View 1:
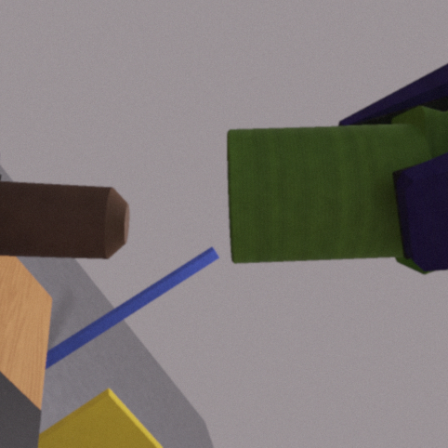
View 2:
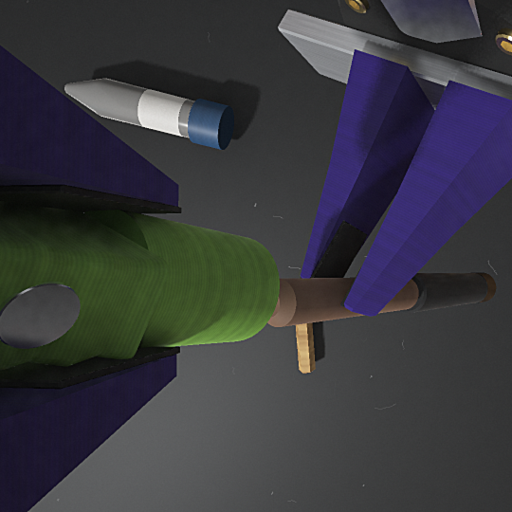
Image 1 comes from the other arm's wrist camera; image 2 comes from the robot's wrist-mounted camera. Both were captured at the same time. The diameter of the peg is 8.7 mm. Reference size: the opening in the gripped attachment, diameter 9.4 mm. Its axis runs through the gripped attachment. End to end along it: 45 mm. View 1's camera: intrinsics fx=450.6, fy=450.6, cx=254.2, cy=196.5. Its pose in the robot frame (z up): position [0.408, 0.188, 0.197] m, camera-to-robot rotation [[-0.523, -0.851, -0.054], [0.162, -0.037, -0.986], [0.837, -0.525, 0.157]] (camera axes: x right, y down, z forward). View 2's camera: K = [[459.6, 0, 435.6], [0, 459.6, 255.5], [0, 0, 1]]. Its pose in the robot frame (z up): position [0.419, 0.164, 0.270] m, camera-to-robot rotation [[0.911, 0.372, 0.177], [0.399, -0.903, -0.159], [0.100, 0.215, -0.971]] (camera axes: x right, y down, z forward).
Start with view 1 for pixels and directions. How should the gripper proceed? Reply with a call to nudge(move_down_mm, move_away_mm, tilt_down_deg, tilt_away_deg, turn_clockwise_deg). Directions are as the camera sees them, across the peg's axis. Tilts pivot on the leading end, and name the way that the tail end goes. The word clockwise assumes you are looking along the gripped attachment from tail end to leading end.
nudge(3.8, 5.2, 5, 8, 0)

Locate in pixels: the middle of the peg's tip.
[127, 223]

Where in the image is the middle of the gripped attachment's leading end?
[229, 196]

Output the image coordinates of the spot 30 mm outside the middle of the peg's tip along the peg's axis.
[361, 233]

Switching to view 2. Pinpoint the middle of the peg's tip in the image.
[269, 303]

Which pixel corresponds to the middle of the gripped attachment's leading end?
[237, 288]

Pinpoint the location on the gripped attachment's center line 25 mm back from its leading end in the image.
[47, 275]

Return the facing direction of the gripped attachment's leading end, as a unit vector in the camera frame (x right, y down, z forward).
[0.31, 0.12, 0.94]

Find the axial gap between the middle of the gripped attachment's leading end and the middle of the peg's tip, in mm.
12 mm

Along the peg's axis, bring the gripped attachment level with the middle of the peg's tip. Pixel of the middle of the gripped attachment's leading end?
[294, 286]

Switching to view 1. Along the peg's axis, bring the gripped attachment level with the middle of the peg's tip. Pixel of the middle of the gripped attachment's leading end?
[123, 190]
